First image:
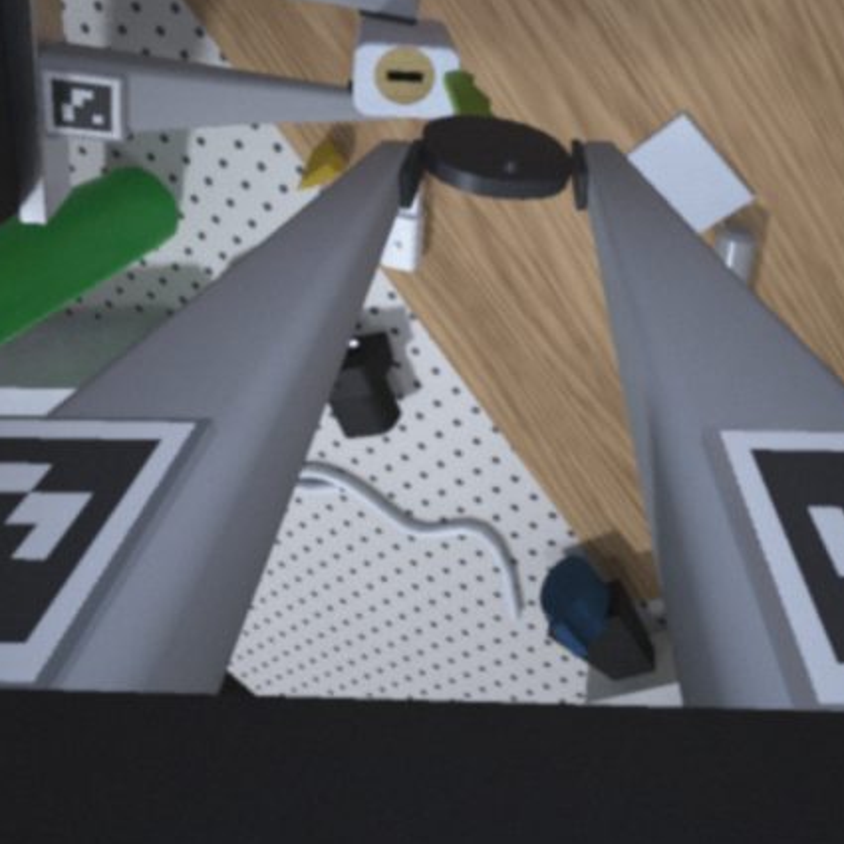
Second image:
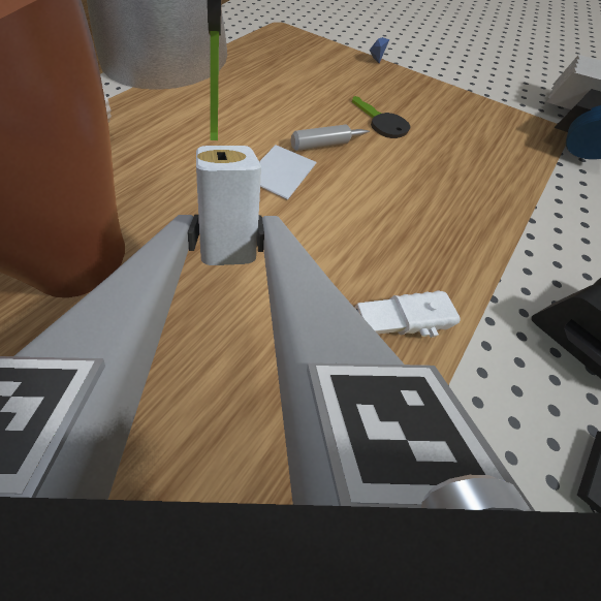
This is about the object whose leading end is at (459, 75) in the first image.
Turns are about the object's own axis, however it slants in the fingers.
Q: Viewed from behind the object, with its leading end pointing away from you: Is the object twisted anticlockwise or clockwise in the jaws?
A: Clockwise
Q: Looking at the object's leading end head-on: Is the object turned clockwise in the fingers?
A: No
